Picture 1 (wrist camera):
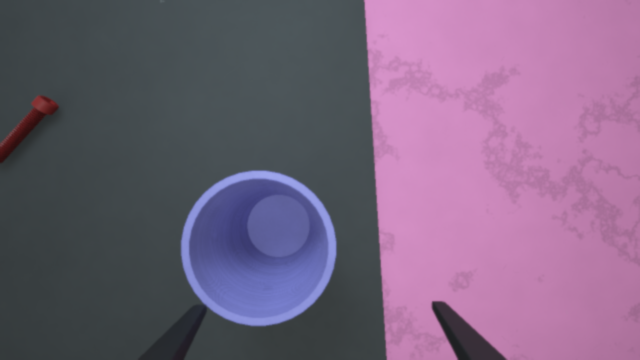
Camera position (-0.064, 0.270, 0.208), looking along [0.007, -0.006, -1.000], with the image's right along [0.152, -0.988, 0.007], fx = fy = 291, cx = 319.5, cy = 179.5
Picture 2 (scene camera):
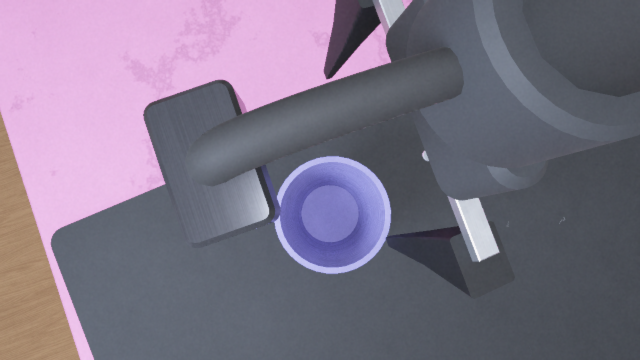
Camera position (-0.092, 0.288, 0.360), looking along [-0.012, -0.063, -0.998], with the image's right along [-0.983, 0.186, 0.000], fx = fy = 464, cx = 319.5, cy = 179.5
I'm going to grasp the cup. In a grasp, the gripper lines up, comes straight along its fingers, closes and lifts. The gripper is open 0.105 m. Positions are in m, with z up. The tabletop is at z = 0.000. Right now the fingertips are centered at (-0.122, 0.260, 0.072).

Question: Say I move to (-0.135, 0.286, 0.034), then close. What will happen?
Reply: The fingers miss it, and close on air.

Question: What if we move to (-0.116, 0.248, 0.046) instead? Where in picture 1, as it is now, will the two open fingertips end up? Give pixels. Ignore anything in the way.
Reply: (249, 280) and (436, 277)

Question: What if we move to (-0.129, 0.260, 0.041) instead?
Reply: (226, 296) and (408, 293)

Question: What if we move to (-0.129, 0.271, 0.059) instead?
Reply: (193, 307) and (398, 304)

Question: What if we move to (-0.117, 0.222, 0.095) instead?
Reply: (284, 337) and (552, 333)
